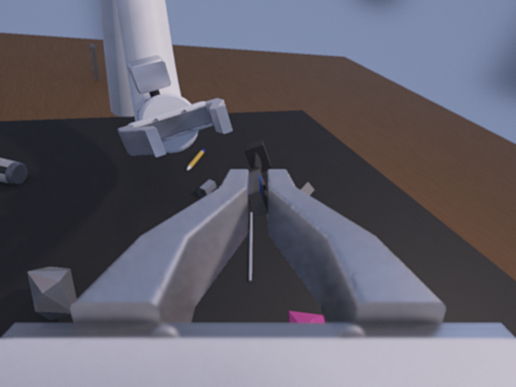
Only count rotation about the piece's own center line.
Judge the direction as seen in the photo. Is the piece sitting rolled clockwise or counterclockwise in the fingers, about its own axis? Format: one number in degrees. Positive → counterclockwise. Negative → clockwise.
20
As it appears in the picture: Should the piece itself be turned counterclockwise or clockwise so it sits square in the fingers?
clockwise
